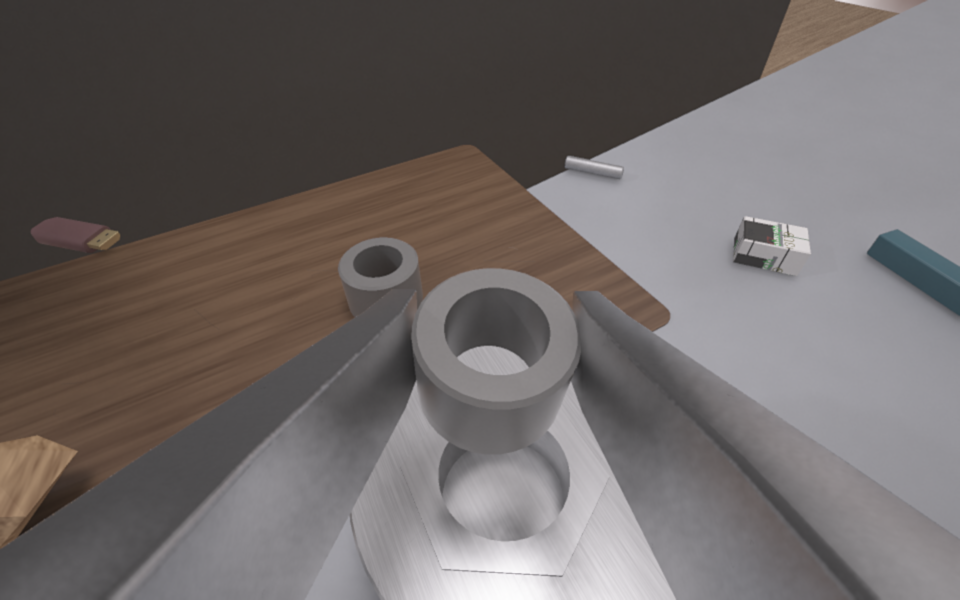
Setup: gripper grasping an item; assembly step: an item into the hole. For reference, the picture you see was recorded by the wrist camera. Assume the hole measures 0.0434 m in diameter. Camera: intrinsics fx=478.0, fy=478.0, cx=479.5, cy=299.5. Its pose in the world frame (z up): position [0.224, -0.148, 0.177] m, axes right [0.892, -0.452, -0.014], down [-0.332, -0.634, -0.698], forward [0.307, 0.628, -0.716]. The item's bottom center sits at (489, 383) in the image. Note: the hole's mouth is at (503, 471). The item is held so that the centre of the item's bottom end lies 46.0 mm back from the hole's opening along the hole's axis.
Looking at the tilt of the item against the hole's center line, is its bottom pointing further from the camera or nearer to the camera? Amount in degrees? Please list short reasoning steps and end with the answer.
If it were straight, the item would be seen about 34° from end-on
It's seen about 29° from end-on
Its tail end leans 34 - 29 = 5° nearer to the camera, so its bottom points further from the camera
=> Further, 5 degrees
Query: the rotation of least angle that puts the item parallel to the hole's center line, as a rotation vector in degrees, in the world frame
[-7, -1, 0]
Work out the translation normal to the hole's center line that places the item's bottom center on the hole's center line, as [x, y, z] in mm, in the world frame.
[2.7, -4.8, 0.0]
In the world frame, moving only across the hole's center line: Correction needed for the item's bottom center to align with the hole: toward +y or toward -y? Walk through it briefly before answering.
Move to the right ≈ 4.7 mm, along [0.87, -0.49, 0.00]
Move further from the camera ≈ -2.8 mm, along [0.49, 0.87, 0.00]
y: 4.7 × -0.49 + -2.8 × 0.87 = -4.7 mm
=> -y
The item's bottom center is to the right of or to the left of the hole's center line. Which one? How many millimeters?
Left, 4.7 mm
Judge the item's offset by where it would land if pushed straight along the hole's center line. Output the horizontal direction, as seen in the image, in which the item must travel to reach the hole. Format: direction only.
right
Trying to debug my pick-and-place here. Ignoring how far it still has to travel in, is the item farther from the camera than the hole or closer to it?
Farther
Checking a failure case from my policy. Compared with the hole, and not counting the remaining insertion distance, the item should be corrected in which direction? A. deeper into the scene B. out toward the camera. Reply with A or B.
B
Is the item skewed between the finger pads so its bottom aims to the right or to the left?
Left
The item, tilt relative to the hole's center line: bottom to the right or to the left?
Left
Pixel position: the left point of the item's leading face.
(418, 379)
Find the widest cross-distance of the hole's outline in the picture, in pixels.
132 px
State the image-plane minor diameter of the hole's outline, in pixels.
126 px
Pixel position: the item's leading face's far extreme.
(492, 325)
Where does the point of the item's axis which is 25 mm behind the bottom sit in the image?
(497, 330)
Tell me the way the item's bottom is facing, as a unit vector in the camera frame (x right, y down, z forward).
[-0.05, 0.62, 0.78]
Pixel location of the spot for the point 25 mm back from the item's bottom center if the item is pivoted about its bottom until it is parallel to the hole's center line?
(490, 321)
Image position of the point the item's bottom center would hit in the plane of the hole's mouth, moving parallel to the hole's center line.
(489, 462)
